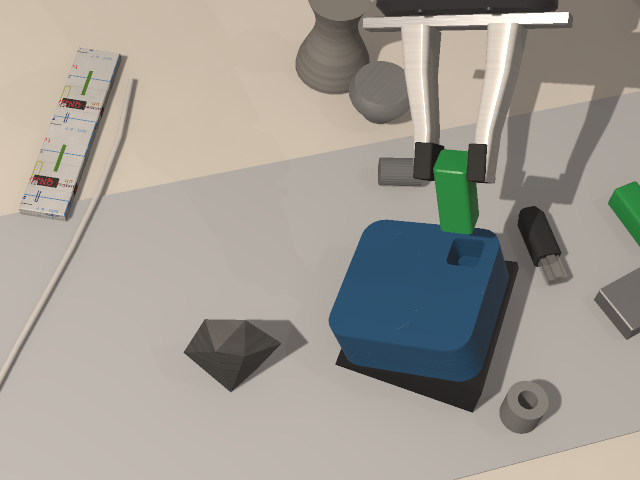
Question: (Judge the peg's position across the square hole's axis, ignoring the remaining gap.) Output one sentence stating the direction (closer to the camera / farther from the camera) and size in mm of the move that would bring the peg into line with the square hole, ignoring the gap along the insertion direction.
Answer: Move it 5.1 mm farther from the camera.
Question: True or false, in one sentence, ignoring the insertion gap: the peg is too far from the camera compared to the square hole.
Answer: False, it is not too far from the camera.
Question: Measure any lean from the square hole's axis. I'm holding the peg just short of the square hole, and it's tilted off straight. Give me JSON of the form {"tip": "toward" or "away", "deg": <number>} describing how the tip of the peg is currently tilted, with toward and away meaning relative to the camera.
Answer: {"tip": "toward", "deg": 6}
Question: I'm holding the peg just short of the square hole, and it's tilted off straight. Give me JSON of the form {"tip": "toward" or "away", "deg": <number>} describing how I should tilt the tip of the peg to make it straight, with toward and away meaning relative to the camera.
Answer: {"tip": "away", "deg": 6}
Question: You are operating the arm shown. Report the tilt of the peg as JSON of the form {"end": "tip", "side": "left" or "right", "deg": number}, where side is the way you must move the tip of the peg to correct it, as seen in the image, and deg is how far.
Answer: {"end": "tip", "side": "right", "deg": 9}
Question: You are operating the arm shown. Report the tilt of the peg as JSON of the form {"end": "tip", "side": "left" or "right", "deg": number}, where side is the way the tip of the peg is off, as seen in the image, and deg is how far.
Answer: {"end": "tip", "side": "left", "deg": 9}
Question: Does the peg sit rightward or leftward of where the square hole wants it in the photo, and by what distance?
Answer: Rightward, 2.0 mm
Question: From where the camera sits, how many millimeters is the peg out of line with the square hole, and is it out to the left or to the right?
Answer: 2.0 mm, to the right
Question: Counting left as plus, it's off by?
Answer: -2.0 mm
